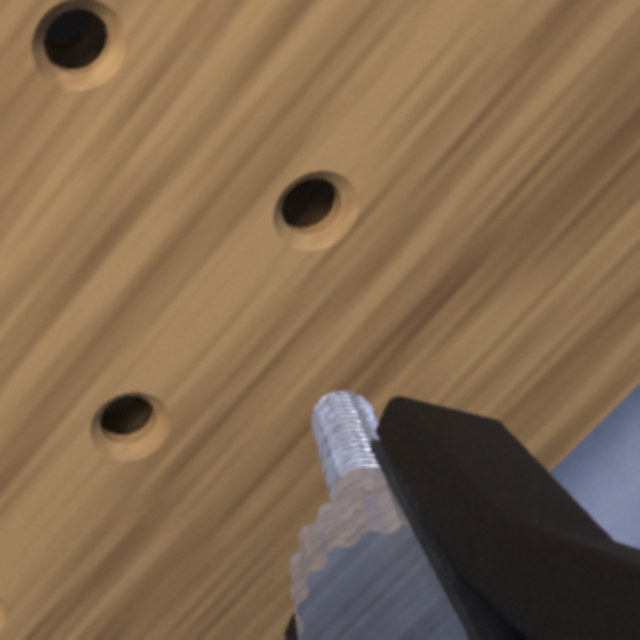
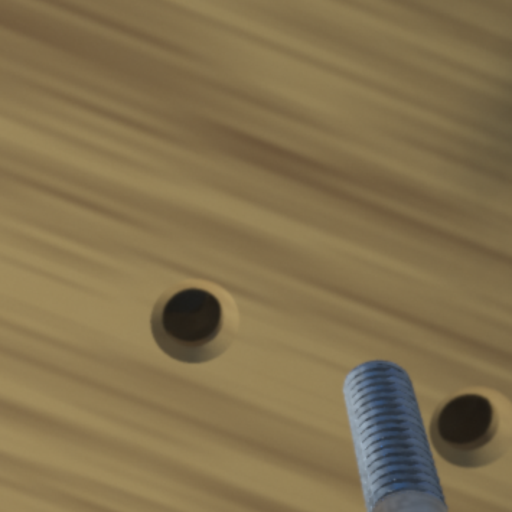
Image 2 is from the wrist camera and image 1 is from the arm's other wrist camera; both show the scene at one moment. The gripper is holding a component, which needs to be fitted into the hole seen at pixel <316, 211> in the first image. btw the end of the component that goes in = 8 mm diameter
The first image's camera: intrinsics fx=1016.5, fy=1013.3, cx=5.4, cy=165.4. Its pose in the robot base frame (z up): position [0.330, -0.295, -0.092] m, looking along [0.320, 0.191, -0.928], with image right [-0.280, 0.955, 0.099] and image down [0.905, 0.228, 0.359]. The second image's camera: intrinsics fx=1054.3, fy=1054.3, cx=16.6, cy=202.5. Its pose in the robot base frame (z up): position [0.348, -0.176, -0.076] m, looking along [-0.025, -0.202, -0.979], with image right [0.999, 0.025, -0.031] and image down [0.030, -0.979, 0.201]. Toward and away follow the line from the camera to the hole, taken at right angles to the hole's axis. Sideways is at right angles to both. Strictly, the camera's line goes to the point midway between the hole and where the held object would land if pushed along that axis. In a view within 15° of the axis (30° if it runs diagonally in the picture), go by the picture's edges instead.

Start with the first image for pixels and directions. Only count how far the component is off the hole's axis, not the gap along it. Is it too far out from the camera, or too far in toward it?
Too far out from the camera, 11.1 mm.
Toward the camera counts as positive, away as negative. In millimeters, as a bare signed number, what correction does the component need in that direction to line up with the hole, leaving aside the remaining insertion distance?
11.1
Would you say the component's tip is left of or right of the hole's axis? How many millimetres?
Left, 14.7 mm
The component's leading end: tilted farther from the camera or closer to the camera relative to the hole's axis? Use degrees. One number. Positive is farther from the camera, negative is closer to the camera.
19
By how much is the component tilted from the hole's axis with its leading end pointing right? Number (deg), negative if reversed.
6
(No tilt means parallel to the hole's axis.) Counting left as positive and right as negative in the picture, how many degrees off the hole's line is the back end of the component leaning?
6°
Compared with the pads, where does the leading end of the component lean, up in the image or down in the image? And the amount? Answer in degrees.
Down, 6 degrees
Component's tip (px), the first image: [342, 418]
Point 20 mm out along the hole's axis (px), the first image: [376, 274]
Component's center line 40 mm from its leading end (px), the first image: [403, 602]
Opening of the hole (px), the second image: [194, 321]
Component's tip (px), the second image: [376, 384]
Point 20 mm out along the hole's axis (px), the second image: [216, 371]
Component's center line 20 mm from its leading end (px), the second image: [406, 509]
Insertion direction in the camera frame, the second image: [0.03, -0.20, 0.98]
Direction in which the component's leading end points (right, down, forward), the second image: [0.14, -0.50, 0.85]
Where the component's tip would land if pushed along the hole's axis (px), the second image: [323, 319]
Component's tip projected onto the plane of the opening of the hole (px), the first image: [275, 321]
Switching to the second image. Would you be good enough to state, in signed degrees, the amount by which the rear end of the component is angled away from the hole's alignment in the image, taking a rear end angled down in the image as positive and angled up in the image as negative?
+19°
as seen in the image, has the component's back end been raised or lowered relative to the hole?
it's been lowered.
